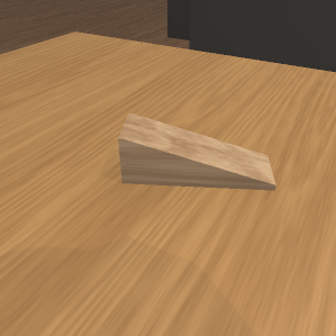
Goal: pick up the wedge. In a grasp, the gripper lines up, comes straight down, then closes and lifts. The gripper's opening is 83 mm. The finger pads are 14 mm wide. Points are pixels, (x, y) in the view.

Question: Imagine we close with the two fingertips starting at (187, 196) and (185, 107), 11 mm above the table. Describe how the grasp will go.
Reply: It's held firmly, and lifts cleanly.
